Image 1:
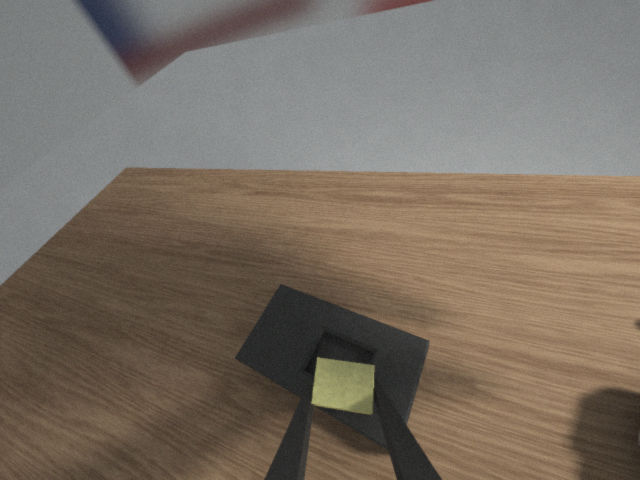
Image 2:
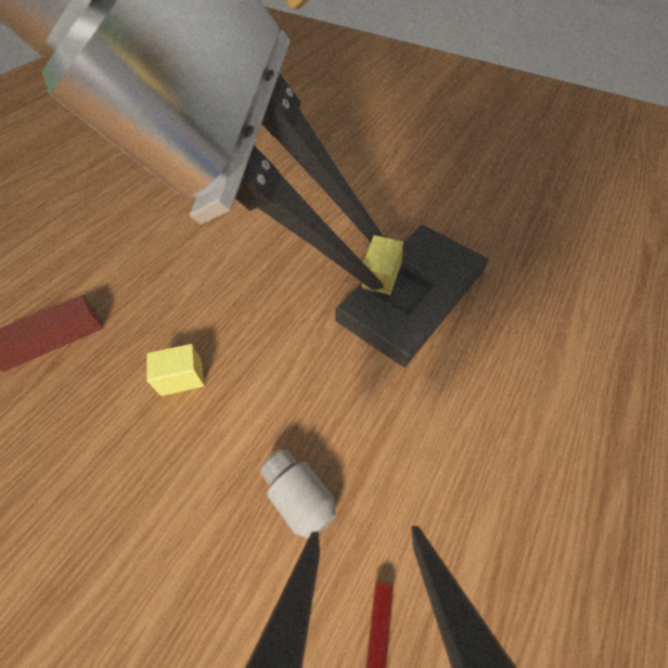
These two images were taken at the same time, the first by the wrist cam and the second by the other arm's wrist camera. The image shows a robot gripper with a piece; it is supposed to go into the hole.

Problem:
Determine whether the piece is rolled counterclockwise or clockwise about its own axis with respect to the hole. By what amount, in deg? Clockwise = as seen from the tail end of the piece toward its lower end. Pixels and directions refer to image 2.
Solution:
counterclockwise, 19 degrees
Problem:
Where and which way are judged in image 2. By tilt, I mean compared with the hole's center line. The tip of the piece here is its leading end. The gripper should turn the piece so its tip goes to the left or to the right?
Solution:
So the tip goes to the left.
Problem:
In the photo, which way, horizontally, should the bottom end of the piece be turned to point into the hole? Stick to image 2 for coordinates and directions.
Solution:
Left
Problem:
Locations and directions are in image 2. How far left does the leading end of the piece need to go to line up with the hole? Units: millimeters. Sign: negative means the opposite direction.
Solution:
-17
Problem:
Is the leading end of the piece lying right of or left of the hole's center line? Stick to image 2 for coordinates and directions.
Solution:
left
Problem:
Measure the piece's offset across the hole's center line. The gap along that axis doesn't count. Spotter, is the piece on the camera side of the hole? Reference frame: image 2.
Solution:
Yes
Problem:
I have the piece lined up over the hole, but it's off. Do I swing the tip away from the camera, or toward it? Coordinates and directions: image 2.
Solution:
Toward the camera.
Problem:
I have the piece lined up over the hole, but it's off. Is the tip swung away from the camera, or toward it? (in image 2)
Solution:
Away from the camera.
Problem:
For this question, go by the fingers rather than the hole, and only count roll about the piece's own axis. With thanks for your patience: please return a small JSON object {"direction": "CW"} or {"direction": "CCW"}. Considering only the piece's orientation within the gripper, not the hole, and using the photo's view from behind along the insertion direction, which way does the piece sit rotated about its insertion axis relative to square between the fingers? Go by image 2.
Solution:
{"direction": "CW"}
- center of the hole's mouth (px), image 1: (338, 360)
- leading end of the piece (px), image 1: (343, 388)
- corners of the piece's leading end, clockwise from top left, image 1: (320, 364), (370, 371), (369, 414), (315, 405)
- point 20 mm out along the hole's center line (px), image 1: (331, 350)
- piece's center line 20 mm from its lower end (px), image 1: (343, 384)
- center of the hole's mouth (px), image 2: (405, 288)
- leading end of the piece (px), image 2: (382, 274)
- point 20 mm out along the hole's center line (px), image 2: (410, 268)
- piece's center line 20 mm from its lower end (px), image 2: (382, 256)
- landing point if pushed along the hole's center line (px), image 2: (379, 289)
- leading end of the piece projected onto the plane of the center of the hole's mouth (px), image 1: (348, 393)
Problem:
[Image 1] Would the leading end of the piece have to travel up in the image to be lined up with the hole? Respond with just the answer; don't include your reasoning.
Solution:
yes
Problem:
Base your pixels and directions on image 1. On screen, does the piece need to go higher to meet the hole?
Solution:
Yes
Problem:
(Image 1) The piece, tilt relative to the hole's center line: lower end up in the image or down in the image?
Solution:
up
